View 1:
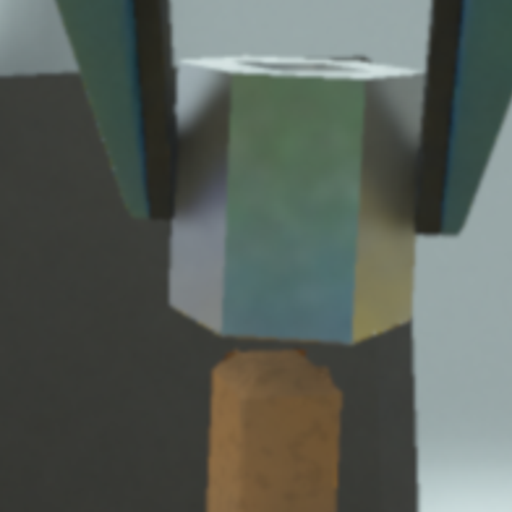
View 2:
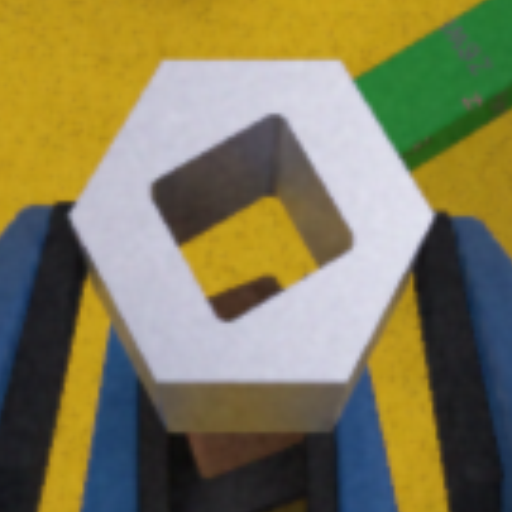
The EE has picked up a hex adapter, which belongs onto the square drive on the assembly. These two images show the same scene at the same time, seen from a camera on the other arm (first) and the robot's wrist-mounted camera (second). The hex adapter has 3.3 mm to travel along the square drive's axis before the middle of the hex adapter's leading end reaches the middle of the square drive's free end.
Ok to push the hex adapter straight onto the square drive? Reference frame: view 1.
No. Turn the hex adapter 9.3 degrees clockwise, as seen from its tail end. Shift the hex adapter 1 mm left and 4 mm toward the camera. Then slide it straight on.
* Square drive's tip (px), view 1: (276, 359)
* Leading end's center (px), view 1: (289, 313)
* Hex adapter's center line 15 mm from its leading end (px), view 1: (297, 154)
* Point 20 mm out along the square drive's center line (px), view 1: (286, 141)
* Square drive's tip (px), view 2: (237, 352)
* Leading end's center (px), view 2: (249, 286)
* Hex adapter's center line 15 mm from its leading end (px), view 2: (250, 243)
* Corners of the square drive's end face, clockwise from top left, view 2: (168, 320), (268, 281), (306, 385), (205, 426)
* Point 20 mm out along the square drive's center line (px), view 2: (237, 301)
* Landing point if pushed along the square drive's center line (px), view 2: (249, 295)
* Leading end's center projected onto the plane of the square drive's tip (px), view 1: (288, 348)
